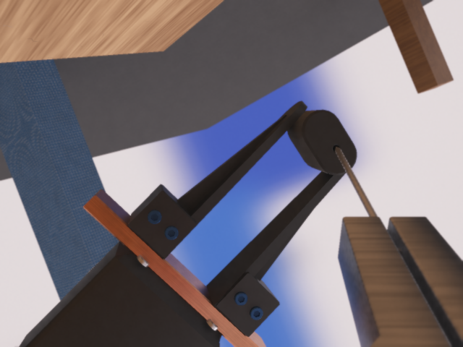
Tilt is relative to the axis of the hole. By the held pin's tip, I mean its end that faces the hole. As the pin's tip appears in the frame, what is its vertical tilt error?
Tip tilted up
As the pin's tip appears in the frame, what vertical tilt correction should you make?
Tip tilted down
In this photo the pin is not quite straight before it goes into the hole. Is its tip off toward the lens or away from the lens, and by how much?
Away from the lens, 2.1°
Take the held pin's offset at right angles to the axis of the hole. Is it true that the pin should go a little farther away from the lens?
Yes
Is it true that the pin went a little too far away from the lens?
No
